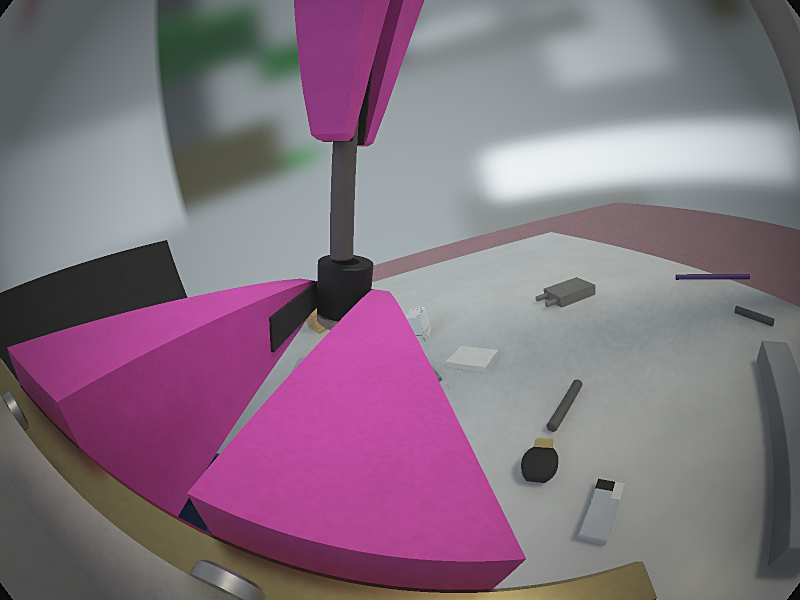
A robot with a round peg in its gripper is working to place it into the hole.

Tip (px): (341, 259)
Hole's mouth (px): (345, 260)
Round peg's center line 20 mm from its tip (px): (342, 198)
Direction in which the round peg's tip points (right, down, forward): [-0.05, 0.95, 0.32]
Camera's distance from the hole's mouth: 11.0 cm
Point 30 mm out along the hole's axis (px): (352, 176)
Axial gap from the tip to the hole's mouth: 3 mm
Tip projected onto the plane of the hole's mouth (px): (341, 266)
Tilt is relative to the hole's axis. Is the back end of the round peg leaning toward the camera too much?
No
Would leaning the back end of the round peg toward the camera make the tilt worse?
No
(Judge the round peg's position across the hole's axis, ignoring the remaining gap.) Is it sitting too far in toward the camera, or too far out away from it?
Too far in toward the camera
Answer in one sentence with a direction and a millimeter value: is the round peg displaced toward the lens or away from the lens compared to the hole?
It is displaced 7 mm toward the lens.
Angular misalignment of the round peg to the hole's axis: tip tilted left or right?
Right
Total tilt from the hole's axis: 5 degrees
